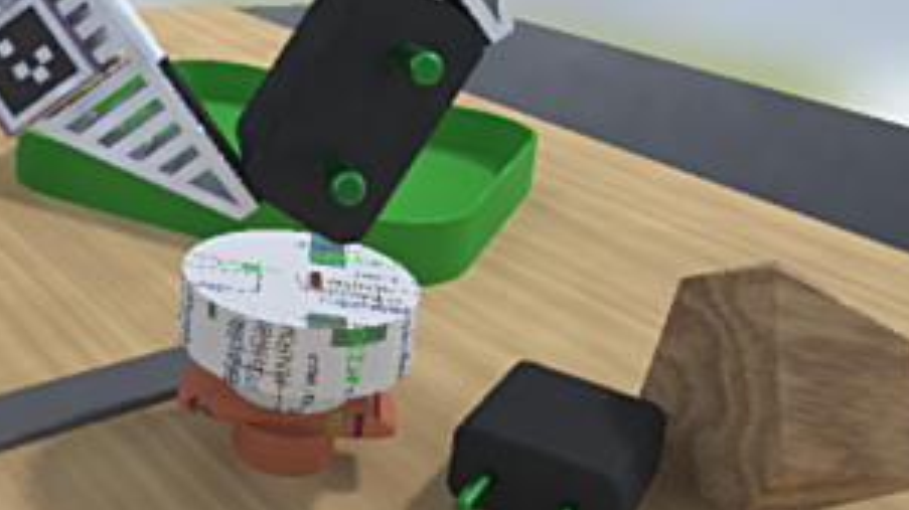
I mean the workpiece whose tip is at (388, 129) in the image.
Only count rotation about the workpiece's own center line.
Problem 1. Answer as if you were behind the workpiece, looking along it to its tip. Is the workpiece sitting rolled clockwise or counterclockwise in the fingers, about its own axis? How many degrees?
22 degrees clockwise
